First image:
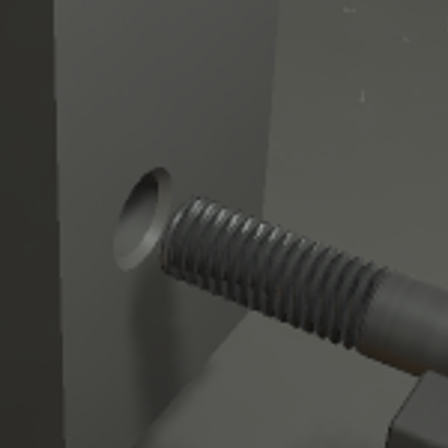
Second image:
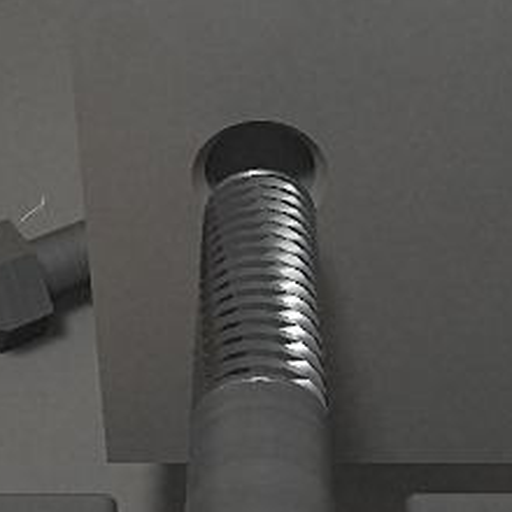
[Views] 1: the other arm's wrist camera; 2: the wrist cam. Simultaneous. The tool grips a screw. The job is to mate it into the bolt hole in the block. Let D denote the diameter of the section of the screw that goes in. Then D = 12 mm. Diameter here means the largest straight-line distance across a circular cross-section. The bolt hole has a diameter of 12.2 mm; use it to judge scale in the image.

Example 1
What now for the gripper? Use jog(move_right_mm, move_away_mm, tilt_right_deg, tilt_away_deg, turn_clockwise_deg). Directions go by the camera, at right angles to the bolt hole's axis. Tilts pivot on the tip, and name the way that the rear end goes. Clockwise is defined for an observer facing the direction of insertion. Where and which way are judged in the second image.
jog(0.1, 0.0, 0, 0, 0)
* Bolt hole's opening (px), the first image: x=143, y=218
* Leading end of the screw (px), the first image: x=181, y=234
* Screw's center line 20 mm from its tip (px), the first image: x=314, y=287
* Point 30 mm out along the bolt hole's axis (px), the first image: x=341, y=297
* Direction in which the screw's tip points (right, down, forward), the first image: [-0.83, -0.29, 0.48]
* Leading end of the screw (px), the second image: x=259, y=212
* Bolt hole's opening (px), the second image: x=260, y=178
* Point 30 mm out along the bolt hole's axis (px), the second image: x=260, y=379
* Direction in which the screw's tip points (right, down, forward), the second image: [0.00, -0.50, 0.87]
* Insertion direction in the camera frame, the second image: [0.00, -0.50, 0.87]
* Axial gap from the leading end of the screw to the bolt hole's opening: 6 mm
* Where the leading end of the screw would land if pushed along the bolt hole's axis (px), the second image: x=259, y=178
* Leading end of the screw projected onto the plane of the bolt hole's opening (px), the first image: x=143, y=219
